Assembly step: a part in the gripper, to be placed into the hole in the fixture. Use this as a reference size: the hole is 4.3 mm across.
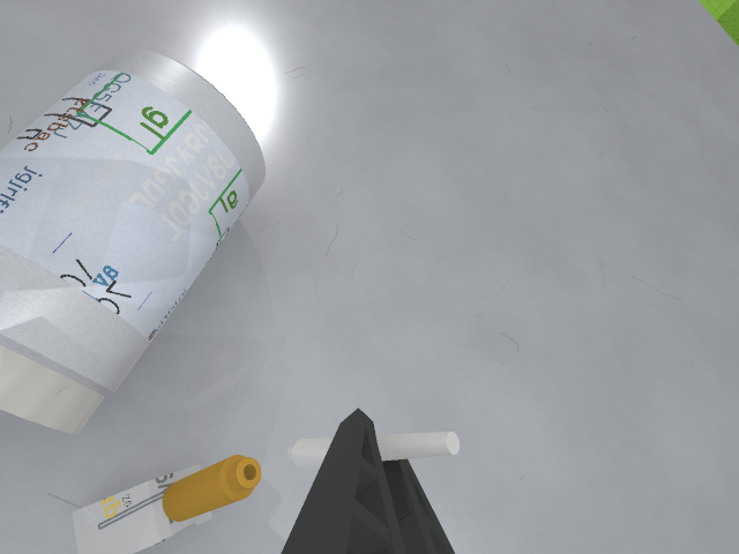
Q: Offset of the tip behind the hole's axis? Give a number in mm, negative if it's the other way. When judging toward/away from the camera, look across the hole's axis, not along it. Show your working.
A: Tip at (292, 453), hole at (249, 472)
Gap along the axis ≈ 20.3 mm
Pushed straight in, it lands at (246, 472)
Its miss has a component of 3.5 px toward the viewer
Scale that way ≈ 3.06 px/mm
Offset = 3.5 / 3.06 = 1.1 mm
Answer: -1.1

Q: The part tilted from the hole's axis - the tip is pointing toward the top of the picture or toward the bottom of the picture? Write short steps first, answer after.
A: Tip at (292, 453)
50 mm back along its center line: (452, 443)
If it were straight, that would be at (453, 387)
The difference has a component of 49.1 px toward the bottom of the picture
At about 5.52 px/mm, that's 49.1 / 5.52 = 8.9 mm
Its back end leans asin(8.9 / 50) = 10° that way, so its tip points toward the top of the picture
Answer: Up

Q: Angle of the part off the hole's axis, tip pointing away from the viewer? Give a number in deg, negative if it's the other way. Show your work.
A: If it were straight, the part would be seen about 42° from end-on
It's seen about 35° from end-on
Its back end leans 42 - 35 = 7° toward the viewer, so its tip points away from the viewer
Answer: 7
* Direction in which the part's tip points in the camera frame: [-0.70, 0.30, 0.65]
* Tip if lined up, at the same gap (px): (296, 453)
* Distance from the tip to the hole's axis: 1.2 mm
